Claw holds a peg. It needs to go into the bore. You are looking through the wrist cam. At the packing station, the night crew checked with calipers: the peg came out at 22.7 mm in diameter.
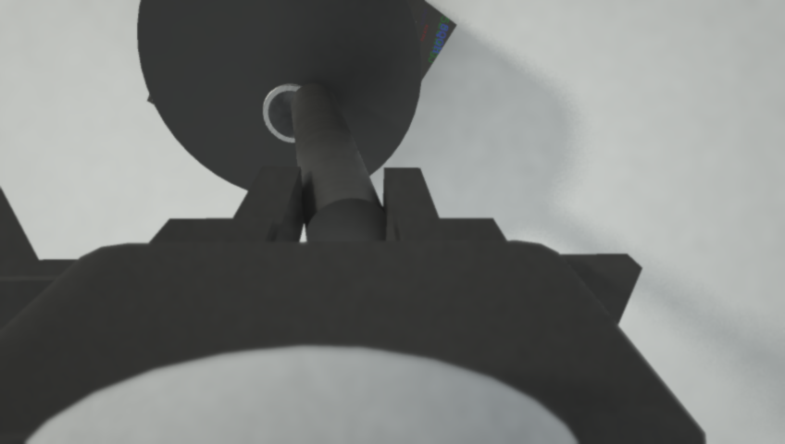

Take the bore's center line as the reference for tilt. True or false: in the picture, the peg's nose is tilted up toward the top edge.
True
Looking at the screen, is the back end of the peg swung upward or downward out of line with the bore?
downward
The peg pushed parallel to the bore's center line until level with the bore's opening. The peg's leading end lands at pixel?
(315, 105)
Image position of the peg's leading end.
(314, 106)
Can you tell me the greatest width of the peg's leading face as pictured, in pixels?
47
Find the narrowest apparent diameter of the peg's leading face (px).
45
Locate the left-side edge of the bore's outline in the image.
(268, 115)
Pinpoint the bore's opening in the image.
(292, 115)
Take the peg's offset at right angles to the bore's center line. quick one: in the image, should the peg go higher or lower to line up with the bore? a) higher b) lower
b
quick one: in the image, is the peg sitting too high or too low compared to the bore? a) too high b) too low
a
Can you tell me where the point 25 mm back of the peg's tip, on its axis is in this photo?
(319, 124)
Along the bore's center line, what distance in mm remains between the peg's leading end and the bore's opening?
4 mm
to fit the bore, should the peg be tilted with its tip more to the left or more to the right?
right
